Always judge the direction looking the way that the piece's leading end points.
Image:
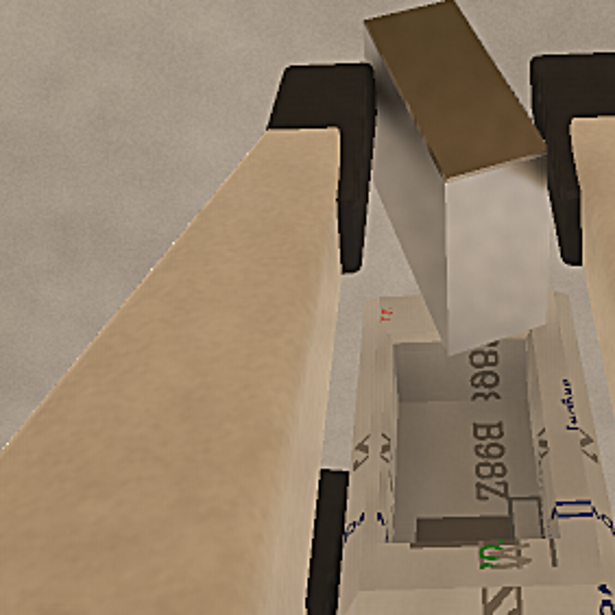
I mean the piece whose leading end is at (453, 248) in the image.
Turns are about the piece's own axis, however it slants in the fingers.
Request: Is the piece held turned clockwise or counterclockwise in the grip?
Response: Counterclockwise

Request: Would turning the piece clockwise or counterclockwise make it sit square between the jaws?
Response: Clockwise
